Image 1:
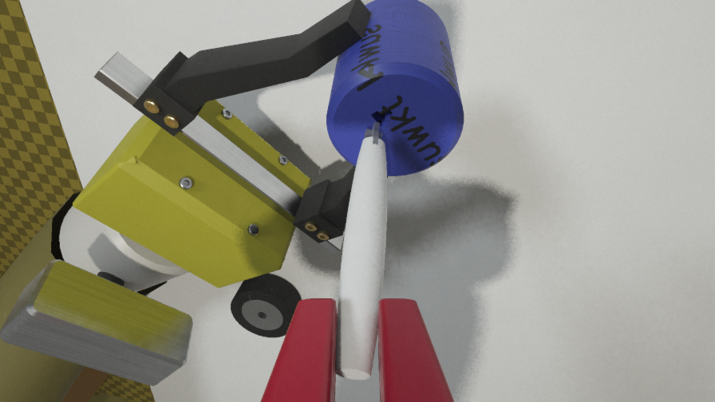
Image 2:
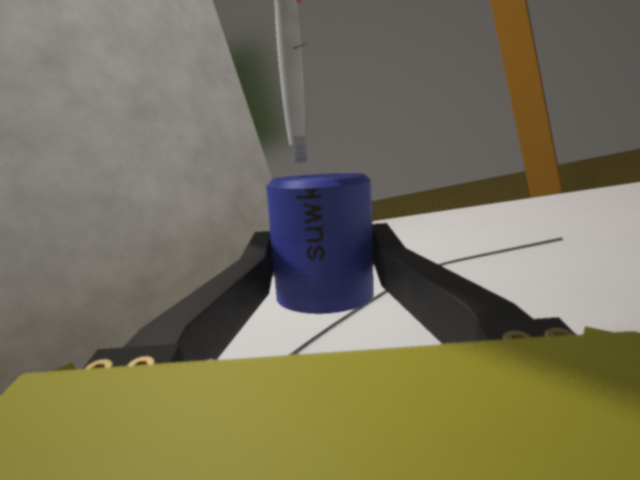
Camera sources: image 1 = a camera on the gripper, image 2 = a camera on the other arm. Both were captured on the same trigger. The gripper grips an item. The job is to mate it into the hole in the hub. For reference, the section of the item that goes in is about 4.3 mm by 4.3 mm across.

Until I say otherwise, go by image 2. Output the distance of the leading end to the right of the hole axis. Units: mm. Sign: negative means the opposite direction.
-1.5

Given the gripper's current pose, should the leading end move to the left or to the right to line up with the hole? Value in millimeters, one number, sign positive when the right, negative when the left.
1.5

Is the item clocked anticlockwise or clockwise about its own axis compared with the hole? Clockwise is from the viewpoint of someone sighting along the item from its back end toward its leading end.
Anticlockwise

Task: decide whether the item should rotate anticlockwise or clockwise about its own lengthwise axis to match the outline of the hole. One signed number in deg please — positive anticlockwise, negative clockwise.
-40

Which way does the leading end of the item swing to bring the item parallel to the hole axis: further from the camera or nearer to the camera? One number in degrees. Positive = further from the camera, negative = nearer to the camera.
-1

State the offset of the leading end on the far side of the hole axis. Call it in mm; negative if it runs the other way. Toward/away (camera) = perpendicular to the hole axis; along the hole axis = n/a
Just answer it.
-1.6

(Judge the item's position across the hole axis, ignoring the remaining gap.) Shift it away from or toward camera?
Away
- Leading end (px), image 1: (375, 128)
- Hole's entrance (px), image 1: (383, 116)
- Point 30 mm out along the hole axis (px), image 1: (381, 197)
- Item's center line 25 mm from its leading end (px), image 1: (368, 198)
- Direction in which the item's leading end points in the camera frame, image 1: [0.08, -0.72, 0.69]
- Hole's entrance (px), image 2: (303, 177)
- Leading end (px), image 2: (298, 162)
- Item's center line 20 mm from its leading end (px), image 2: (293, 102)
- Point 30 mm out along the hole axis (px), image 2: (297, 88)
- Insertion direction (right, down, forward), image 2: [0.06, 0.97, 0.23]
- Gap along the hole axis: 5.3 mm
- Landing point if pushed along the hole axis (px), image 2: (299, 178)
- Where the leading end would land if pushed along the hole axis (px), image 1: (375, 116)

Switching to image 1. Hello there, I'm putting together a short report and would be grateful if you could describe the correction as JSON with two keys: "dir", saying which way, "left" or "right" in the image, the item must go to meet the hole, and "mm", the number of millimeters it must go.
{"dir": "right", "mm": 2.2}

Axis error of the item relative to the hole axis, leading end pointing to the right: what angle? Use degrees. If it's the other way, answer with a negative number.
1

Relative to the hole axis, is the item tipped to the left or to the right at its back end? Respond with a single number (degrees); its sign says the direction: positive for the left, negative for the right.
1
